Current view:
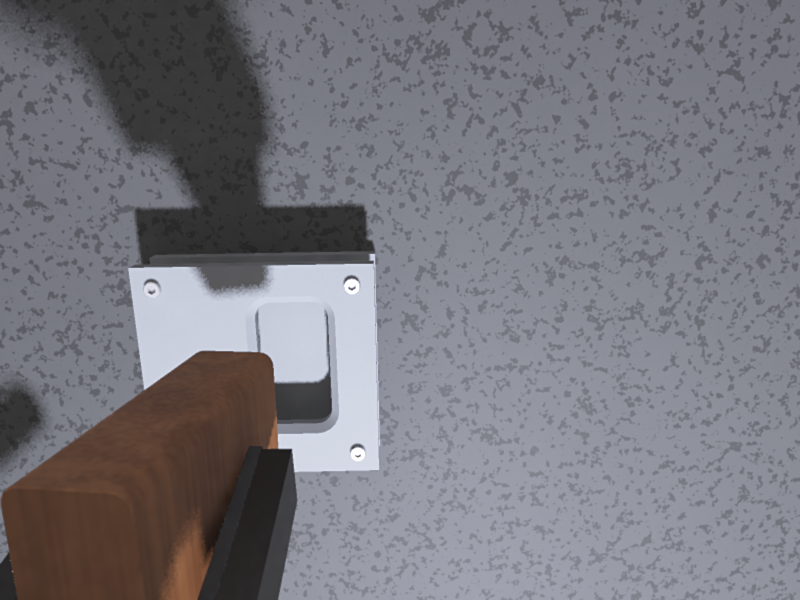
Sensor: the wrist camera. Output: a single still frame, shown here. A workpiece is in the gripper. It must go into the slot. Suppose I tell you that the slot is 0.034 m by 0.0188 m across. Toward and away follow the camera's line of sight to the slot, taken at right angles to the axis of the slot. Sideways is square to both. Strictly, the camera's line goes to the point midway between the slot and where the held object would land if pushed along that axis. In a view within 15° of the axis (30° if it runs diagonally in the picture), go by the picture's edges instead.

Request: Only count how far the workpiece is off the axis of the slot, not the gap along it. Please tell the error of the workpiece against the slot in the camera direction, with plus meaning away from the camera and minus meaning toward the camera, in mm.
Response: -2.5 mm
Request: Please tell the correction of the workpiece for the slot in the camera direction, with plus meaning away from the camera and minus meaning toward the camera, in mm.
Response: +2.5 mm
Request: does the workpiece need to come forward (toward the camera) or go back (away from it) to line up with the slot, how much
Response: back, 2.5 mm
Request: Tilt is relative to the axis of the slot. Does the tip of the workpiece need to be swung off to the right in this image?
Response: No.
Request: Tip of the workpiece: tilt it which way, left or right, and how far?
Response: 7° to the left
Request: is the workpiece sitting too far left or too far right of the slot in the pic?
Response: too far left
